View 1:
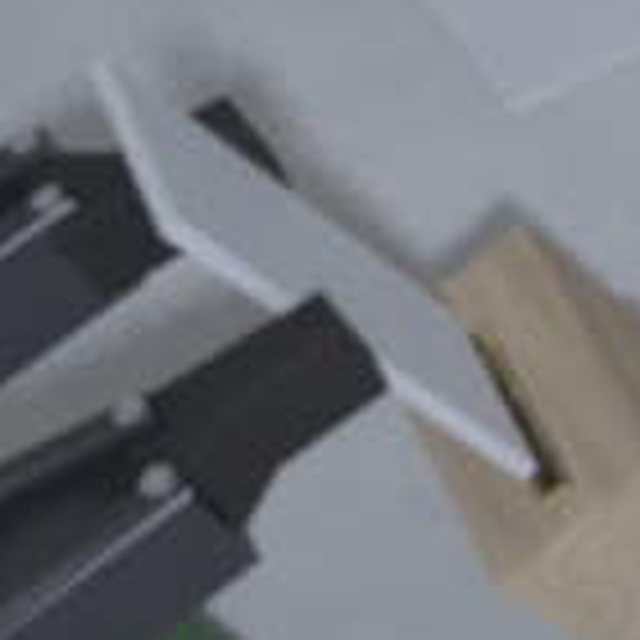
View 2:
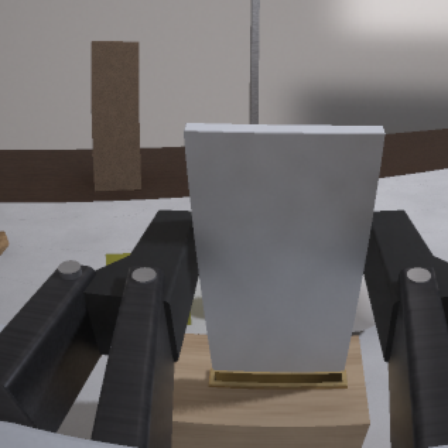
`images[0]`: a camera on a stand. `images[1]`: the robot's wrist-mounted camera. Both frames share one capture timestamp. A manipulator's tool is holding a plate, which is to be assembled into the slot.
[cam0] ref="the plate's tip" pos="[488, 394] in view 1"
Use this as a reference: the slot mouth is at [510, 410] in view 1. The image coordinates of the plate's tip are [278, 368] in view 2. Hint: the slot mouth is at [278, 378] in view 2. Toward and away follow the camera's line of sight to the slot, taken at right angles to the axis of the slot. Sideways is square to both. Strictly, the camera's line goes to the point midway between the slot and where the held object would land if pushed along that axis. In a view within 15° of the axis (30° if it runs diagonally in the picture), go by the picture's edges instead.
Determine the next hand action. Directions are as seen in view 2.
It's lined up and straight, so push it straight in.
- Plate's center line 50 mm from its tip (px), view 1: [299, 260]
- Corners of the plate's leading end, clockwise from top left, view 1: [441, 325], [455, 313], [538, 467], [523, 479]
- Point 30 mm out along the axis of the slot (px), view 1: [403, 334]
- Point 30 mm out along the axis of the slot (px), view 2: [279, 325]
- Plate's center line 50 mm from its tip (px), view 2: [281, 261]
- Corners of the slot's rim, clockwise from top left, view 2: [214, 371], [341, 373], [342, 381], [213, 380]
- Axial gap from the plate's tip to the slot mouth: 6 mm
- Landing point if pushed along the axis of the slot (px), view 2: [278, 378]
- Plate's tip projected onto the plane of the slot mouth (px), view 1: [510, 410]
